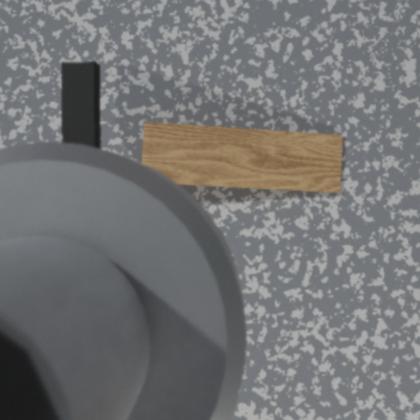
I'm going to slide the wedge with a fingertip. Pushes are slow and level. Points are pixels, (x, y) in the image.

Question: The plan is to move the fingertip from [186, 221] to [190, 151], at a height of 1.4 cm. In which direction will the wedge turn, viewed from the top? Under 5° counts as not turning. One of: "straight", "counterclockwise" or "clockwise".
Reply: clockwise
